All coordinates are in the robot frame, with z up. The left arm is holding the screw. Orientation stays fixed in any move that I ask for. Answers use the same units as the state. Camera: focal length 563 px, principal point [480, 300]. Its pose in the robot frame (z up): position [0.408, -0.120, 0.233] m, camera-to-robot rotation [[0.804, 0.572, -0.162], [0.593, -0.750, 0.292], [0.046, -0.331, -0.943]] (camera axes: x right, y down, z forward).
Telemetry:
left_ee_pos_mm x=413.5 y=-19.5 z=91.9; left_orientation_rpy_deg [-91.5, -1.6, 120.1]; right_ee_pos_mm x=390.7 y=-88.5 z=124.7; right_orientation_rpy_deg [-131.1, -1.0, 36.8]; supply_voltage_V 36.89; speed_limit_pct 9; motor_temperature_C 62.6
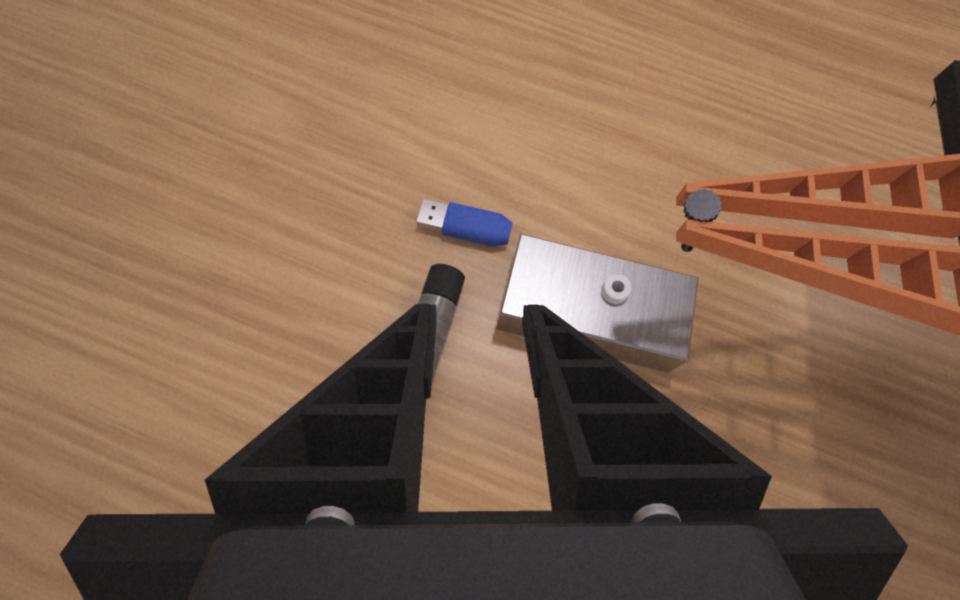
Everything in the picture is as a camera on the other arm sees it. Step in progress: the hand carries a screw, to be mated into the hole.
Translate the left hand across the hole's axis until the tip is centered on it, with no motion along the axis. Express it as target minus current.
x=-10.0 y=-6.1 z=0.0
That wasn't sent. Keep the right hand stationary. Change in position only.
x=0.0 y=0.0 z=0.0
